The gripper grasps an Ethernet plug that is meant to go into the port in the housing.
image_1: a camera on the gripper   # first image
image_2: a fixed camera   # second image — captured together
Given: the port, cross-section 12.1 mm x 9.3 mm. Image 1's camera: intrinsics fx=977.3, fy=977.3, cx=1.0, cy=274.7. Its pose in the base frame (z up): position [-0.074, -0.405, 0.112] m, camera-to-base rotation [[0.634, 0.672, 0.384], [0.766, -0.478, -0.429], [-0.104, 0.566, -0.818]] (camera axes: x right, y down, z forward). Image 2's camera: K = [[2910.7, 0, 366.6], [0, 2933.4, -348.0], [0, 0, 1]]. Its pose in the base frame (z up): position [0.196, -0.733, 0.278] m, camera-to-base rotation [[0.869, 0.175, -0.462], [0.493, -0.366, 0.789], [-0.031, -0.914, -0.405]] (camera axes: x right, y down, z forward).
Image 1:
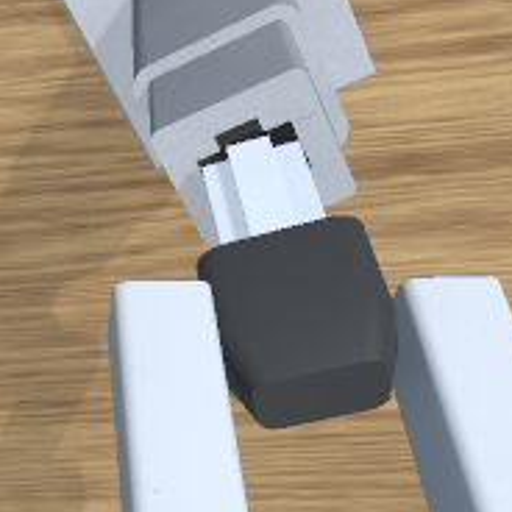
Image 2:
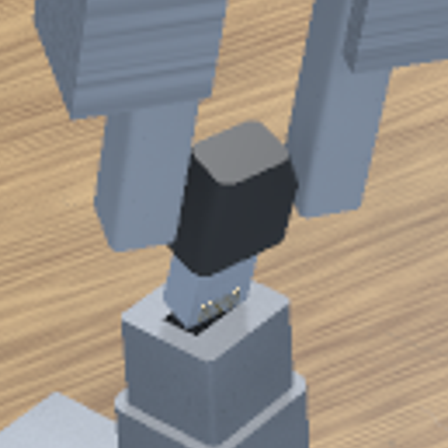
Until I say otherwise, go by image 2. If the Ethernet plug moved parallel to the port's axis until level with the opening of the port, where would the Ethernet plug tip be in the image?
(204, 309)

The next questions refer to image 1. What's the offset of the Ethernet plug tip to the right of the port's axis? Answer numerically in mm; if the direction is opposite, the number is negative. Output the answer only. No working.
-0.2

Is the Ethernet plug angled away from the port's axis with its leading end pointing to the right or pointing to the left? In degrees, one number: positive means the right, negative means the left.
-3

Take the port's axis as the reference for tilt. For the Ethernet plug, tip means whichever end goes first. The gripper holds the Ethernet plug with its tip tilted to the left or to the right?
The tip is tilted to the left.

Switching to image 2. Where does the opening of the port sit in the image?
(205, 308)

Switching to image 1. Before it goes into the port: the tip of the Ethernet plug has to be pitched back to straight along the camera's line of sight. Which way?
Away from the lens

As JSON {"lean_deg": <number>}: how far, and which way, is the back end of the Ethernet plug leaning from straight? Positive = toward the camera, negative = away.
{"lean_deg": -17}

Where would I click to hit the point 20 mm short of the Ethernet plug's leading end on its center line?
(291, 298)

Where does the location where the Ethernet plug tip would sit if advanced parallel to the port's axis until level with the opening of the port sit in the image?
(252, 165)

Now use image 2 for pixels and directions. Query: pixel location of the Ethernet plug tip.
(204, 301)

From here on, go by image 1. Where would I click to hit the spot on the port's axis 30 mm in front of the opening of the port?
(286, 309)

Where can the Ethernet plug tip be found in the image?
(253, 171)

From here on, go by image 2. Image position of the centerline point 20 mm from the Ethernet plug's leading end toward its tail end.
(226, 211)

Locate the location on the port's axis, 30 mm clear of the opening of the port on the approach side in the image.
(194, 143)

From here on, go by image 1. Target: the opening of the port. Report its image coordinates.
(253, 164)

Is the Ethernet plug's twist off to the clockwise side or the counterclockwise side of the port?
clockwise

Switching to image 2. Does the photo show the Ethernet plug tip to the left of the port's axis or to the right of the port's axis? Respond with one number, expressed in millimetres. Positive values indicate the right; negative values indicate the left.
-0.1
